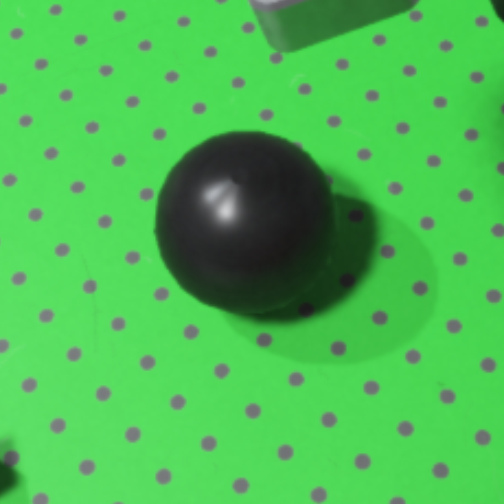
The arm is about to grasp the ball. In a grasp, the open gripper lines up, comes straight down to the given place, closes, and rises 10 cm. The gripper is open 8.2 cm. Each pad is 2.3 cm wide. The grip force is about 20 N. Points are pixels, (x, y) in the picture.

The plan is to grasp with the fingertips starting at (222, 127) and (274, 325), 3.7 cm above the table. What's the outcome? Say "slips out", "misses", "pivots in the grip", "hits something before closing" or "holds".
holds
